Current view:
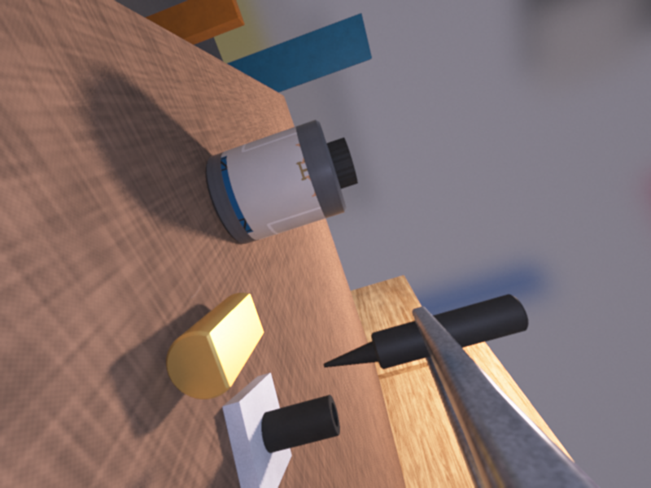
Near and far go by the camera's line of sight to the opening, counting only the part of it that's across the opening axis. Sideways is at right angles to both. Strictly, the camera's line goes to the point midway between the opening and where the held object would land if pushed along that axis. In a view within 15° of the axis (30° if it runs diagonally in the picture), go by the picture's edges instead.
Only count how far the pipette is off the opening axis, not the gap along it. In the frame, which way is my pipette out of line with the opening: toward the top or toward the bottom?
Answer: top

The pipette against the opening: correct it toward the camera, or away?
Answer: away

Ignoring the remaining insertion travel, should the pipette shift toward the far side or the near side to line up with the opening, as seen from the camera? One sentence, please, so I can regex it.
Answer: It should shift toward the far side.
